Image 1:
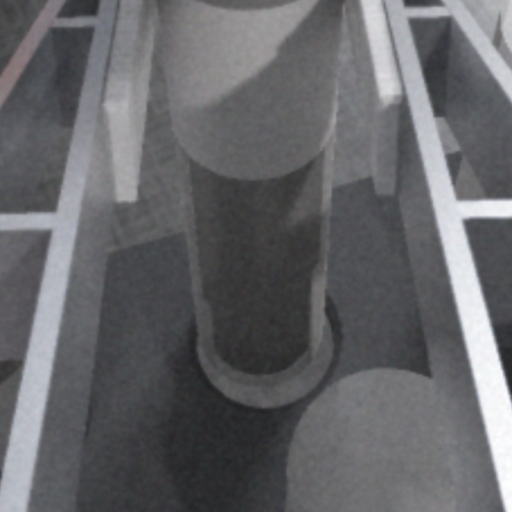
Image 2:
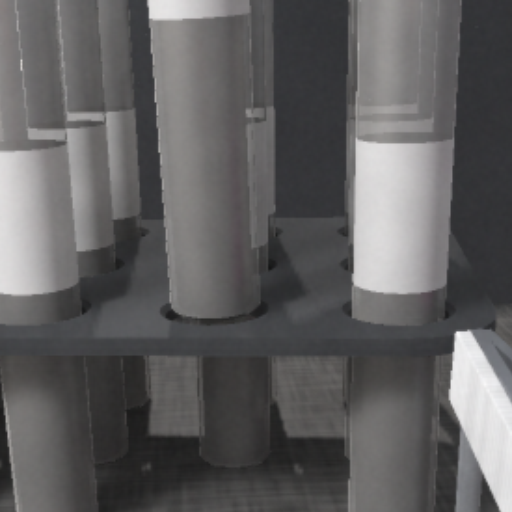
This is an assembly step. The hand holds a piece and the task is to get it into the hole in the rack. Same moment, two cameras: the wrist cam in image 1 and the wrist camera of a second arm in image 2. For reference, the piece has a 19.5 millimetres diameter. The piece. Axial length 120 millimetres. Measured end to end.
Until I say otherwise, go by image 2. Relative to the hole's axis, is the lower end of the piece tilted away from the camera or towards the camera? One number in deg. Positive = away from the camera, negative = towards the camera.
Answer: 3.1
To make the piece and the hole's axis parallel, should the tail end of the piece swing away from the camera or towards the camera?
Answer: Away
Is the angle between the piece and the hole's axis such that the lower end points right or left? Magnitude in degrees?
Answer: 1.2 degrees right
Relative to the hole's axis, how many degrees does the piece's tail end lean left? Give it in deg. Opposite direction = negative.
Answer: 1.2
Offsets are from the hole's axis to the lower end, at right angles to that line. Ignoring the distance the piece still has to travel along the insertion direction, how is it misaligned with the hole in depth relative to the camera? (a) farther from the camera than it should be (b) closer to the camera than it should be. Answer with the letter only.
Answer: b
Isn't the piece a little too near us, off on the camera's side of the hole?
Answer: Yes
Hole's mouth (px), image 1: (265, 334)
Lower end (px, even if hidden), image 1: (260, 327)
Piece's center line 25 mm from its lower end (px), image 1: (257, 250)
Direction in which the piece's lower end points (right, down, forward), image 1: [0.03, 0.67, 0.74]
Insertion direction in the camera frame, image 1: [0.02, 0.63, 0.78]
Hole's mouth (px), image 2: (214, 309)
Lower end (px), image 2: (215, 307)
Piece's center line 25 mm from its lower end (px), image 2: (209, 193)
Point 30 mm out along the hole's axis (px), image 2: (209, 170)
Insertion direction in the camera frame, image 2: [0.03, 0.93, 0.36]
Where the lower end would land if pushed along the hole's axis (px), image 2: (215, 310)
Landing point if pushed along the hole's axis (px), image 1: (260, 329)
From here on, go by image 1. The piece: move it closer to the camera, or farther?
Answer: Closer
